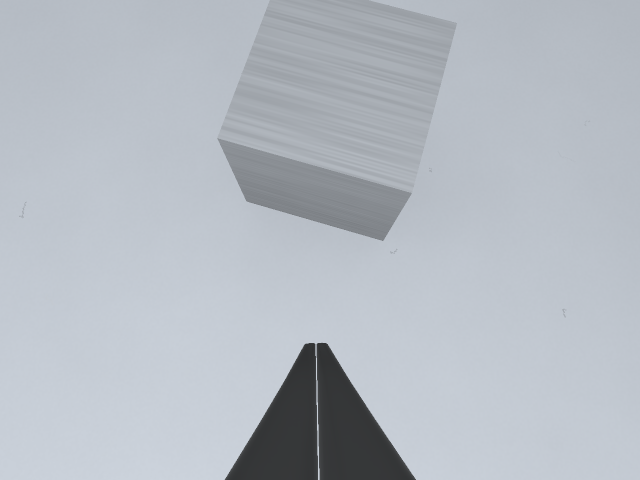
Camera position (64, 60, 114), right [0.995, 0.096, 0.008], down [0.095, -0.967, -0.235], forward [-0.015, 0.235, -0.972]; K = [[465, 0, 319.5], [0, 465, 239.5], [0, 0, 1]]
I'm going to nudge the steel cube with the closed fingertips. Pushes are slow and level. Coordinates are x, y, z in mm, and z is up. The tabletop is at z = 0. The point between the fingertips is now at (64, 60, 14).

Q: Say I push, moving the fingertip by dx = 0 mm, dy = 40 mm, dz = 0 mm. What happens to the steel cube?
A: It slides along with almost no turn.

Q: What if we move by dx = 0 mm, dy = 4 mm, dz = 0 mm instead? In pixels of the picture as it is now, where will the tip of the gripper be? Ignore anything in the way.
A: (317, 336)
